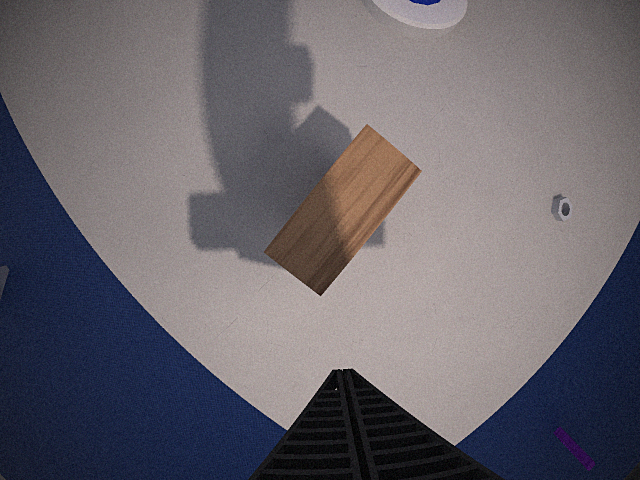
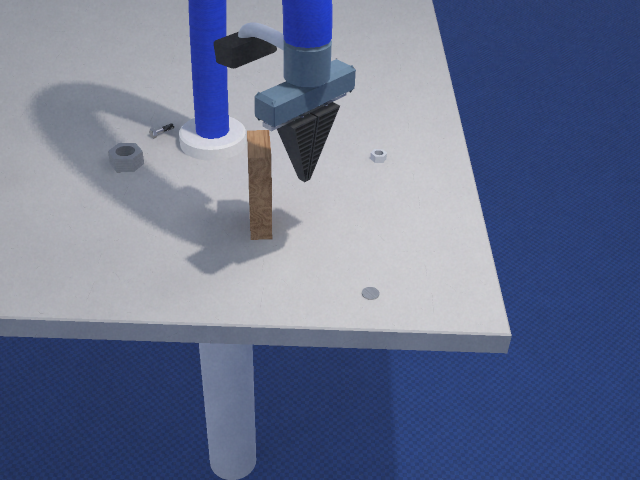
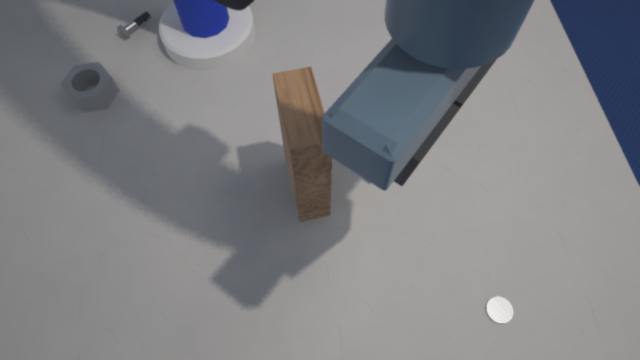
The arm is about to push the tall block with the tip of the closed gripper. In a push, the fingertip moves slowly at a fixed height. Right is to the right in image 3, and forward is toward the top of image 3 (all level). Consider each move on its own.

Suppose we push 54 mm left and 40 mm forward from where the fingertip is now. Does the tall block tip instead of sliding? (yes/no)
yes

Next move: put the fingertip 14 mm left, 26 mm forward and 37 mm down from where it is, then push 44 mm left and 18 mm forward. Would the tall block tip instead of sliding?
Yes

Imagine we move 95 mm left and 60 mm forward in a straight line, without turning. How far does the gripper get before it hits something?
About 37 mm

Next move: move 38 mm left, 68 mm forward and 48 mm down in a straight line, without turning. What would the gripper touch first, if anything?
The tall block
